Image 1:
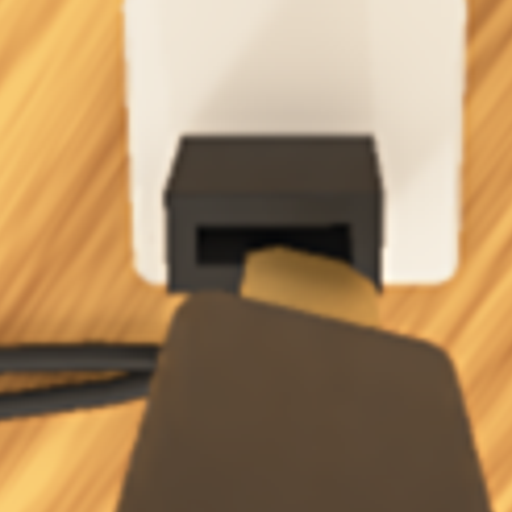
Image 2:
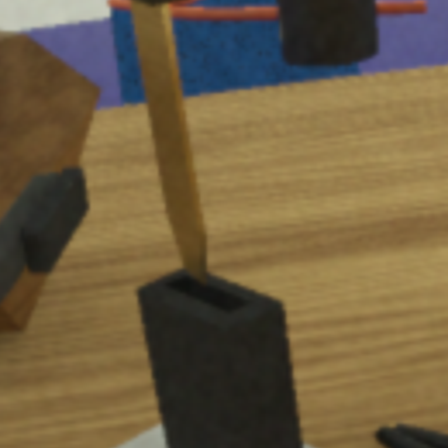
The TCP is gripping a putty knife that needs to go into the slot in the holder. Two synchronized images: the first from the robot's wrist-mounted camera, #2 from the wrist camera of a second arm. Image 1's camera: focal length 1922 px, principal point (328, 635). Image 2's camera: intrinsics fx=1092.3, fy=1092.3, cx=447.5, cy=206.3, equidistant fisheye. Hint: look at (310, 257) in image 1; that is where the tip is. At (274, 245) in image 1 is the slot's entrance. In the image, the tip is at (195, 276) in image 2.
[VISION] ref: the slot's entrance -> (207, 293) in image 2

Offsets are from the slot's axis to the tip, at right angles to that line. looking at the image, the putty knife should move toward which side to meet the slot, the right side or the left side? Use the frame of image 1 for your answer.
the left side

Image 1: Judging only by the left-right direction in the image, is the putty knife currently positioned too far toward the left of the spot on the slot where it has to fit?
No

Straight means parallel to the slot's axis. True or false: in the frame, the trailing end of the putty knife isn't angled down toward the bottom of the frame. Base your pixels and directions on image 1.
True

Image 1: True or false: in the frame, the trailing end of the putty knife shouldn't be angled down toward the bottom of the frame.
False

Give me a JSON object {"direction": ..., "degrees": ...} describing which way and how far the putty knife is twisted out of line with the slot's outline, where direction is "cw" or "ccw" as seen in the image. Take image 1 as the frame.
{"direction": "cw", "degrees": 14}

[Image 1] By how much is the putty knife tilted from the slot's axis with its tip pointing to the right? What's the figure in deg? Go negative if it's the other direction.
0
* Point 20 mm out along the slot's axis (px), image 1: (271, 297)
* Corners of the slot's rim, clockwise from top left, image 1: (194, 224), (353, 223), (353, 266), (195, 266)
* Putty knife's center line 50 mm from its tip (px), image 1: (309, 391)
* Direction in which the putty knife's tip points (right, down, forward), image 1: [-0.01, -0.39, 0.92]
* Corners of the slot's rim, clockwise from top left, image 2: (163, 284), (186, 274), (253, 302), (229, 313)
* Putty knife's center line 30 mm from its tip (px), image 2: (161, 83)
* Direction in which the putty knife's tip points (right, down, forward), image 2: [0.08, 0.92, 0.40]
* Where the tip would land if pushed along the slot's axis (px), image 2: (196, 284)
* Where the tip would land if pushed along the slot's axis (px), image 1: (310, 254)
